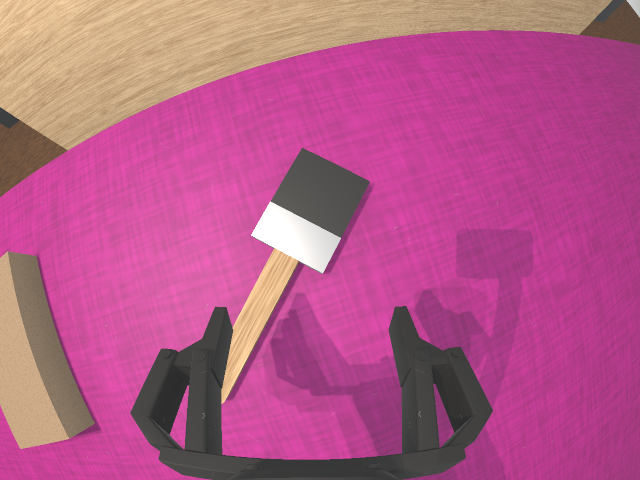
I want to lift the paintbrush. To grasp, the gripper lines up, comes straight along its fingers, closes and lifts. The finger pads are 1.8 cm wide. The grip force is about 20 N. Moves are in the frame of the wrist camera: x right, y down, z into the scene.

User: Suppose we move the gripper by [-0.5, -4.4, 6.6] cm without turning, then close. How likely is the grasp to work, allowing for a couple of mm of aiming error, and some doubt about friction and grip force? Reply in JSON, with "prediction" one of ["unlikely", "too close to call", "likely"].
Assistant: {"prediction": "too close to call"}
